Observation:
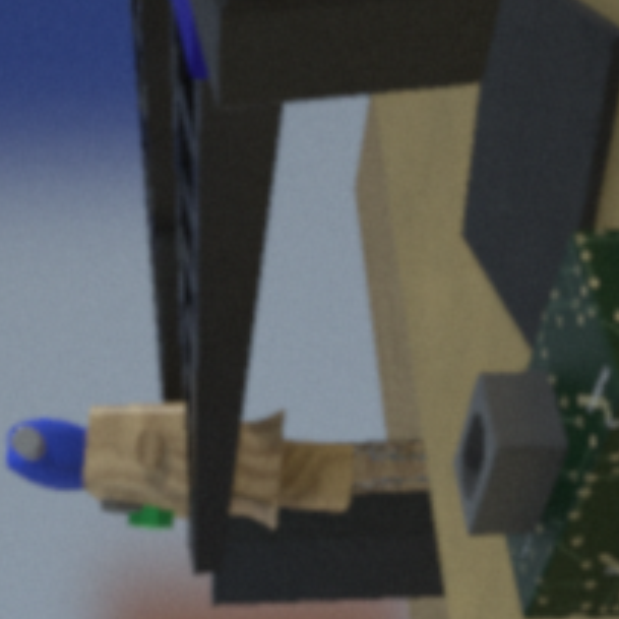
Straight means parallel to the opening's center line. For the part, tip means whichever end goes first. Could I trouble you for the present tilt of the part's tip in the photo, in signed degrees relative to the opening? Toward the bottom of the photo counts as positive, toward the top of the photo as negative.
+6°
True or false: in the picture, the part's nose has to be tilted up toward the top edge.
True
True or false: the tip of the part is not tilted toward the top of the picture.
True
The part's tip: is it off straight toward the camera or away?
Toward, by 5°.
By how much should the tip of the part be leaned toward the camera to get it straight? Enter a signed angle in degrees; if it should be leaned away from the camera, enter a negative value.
-5°
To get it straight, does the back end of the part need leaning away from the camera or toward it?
Toward the camera
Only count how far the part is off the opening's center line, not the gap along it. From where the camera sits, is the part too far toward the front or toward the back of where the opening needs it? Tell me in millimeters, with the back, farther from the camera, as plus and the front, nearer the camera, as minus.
-22 mm
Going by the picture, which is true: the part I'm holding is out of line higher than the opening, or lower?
lower
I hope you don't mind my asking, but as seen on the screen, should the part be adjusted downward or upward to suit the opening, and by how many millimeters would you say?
Upward, 3 mm
